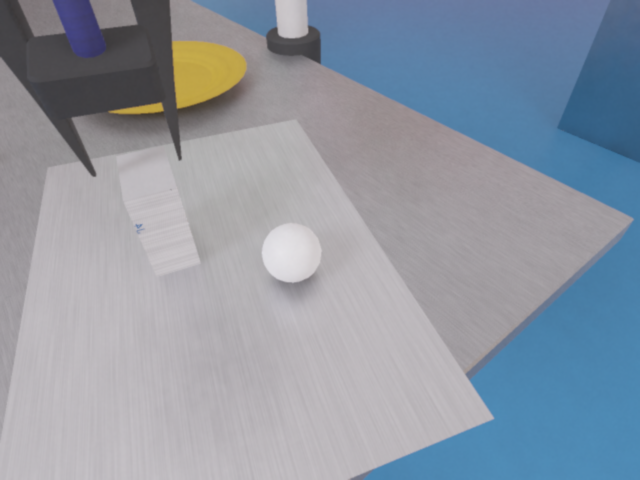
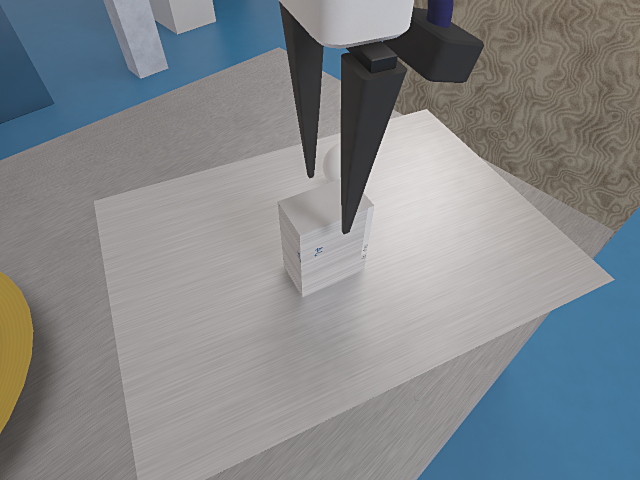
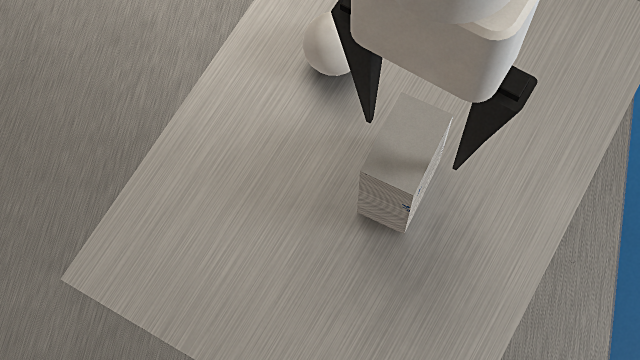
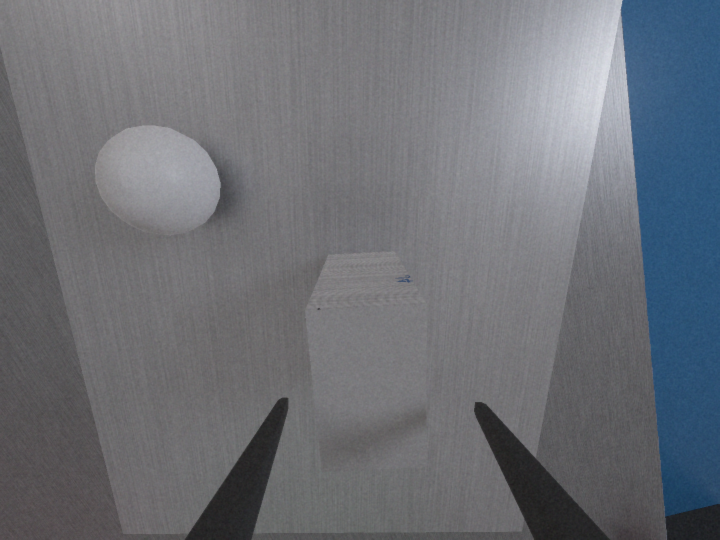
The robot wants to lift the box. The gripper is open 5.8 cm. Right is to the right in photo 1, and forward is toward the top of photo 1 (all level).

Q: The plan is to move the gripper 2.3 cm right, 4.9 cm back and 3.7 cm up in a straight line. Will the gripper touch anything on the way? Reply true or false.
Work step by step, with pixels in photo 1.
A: Path of the gripper's tip: (138, 167) to (131, 161)
Height above the table: 8.4 cm to 12.1 cm
Nothing is in the way.
Answer: false
